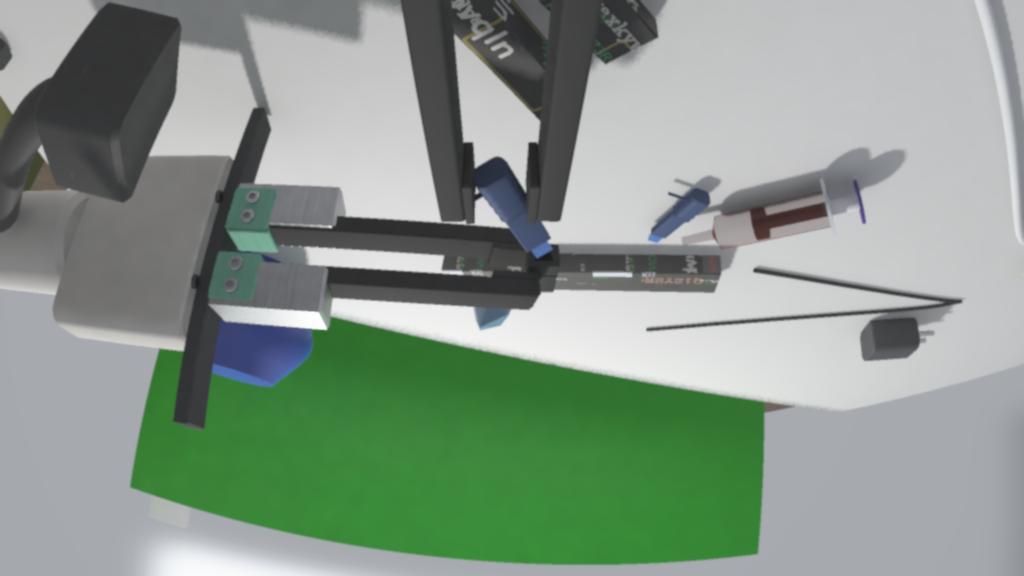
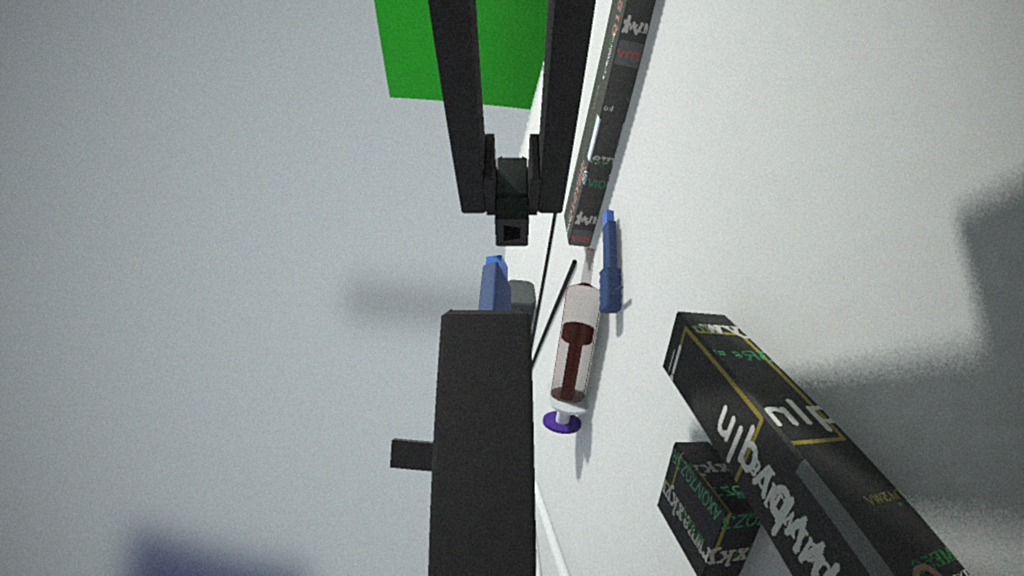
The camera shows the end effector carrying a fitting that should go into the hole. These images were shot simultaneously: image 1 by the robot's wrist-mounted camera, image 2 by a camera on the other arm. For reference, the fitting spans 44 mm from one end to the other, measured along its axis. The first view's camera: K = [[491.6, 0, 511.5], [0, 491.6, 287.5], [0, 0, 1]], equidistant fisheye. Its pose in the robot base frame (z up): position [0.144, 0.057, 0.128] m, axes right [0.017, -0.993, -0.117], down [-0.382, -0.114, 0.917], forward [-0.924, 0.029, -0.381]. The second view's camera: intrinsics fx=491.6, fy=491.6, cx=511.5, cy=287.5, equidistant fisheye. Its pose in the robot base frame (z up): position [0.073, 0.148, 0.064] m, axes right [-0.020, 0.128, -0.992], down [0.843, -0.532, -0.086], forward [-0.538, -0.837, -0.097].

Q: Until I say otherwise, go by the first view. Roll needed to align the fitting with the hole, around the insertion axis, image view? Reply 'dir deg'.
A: cw 23

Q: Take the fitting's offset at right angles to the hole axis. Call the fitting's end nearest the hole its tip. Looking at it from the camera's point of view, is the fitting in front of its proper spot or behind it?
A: front

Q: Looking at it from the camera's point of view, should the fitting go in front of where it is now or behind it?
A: behind

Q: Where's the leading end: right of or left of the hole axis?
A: Left

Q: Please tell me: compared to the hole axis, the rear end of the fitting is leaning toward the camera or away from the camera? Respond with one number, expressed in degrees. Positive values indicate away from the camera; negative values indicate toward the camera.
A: -5

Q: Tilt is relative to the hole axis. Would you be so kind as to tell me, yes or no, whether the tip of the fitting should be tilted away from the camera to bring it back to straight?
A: No

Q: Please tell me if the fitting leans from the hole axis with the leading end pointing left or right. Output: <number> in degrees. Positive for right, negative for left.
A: 21

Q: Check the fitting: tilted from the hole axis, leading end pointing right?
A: Yes
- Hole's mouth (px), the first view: [543, 255]
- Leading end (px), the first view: [542, 249]
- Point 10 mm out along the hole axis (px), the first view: [546, 240]
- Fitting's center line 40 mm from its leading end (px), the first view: [496, 181]
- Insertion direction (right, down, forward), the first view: [-0.02, 0.40, 0.92]
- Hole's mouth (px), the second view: [512, 233]
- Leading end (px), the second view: [498, 263]
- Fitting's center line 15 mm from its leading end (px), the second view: [495, 301]
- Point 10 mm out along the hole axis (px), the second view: [512, 265]
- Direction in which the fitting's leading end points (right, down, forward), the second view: [0.01, -0.59, 0.80]
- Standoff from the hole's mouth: 10.2 mm
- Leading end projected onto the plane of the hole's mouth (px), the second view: [498, 230]
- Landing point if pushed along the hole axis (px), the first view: [540, 263]

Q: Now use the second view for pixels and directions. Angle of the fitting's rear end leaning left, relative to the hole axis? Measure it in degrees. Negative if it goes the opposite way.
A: 1

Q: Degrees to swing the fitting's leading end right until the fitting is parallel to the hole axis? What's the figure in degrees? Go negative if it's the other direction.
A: -1
